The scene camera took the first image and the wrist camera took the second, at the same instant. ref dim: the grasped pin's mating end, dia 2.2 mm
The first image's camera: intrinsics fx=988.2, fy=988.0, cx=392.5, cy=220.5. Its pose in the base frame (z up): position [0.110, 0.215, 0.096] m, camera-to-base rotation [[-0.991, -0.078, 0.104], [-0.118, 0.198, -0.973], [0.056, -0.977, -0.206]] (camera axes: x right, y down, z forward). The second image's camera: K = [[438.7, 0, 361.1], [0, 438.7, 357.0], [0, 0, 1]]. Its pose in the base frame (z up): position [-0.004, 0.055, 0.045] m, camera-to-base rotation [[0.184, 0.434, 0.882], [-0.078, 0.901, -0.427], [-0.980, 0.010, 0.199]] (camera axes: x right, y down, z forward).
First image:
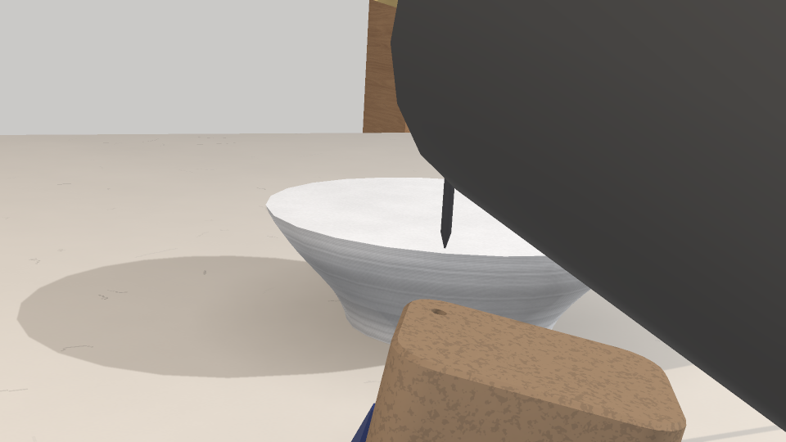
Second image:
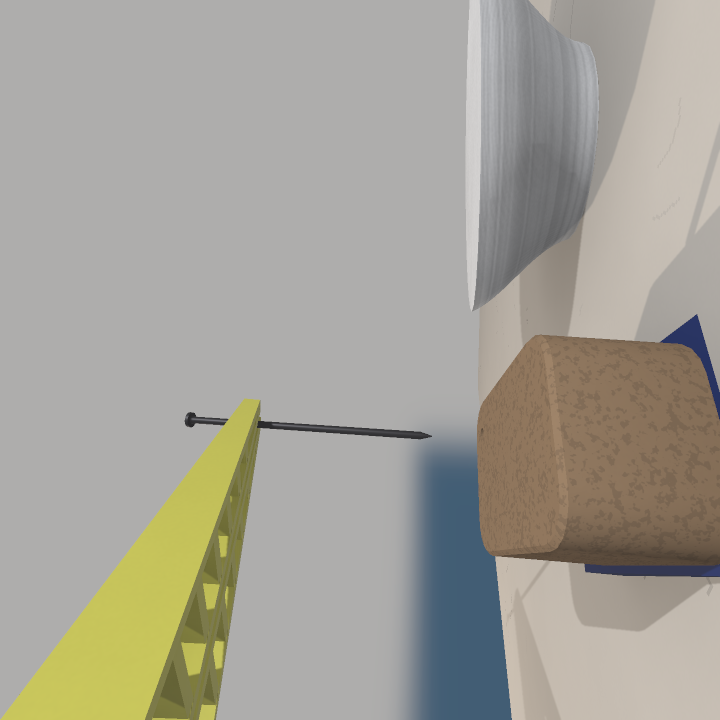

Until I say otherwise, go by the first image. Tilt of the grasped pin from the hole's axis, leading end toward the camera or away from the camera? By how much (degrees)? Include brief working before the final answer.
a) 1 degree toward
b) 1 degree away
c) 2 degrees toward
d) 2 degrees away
Leading end at (444, 248)
10 mm back along its center line: (448, 199)
If it were straight, that would be at (457, 201)
The difference has a component of 0.4 px away from the camera
At about 0.93 px/mm, that's 0.4 / 0.93 = 0.4 mm
Its rear end leans asin(0.4 / 10) = 2° that way, so its leading end points toward the camera
So: c
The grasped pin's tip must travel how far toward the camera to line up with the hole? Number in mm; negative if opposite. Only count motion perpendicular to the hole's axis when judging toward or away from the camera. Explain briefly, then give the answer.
The first image: leading end at (444, 248), hole at (438, 311)
The second image: leading end at (432, 436), hole at (482, 434)
Let g be the gap along the axis, d the offset away from the first image's camera, and s the offset to the right in the first image
s ≈ -2.1 mm
In the first image it looks 12.7 mm out along the axis: 0.96 g + 0.3 d = 12.7
In the second image it looks 1.6 mm across the axis (down is positive): -0.96 d - 0.29 s = 1.6
Solving: g = 13.6 mm, d = -1.0 mm
So: -1.0
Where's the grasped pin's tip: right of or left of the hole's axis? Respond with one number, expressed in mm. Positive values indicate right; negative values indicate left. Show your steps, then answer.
Leading end at (444, 248), hole at (438, 311)
Gap along the axis ≈ 13.6 mm
Pushed straight in, it lands at (428, 310)
Its miss has a component of 10.3 px left
Scale that way ≈ 4.87 px/mm
Offset = 10.3 / 4.87 = 2.1 mm
So: -2.1
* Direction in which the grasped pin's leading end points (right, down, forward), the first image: [-0.06, 0.98, 0.16]
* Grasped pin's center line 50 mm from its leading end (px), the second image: (268, 425)
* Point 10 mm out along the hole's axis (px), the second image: (446, 431)
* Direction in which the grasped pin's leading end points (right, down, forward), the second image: [0.98, 0.03, -0.22]
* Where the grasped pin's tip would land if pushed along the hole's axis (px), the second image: (480, 439)
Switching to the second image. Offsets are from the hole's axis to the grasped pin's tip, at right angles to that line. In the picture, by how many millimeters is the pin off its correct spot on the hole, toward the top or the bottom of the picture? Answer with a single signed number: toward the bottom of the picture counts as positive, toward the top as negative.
+1.6 mm
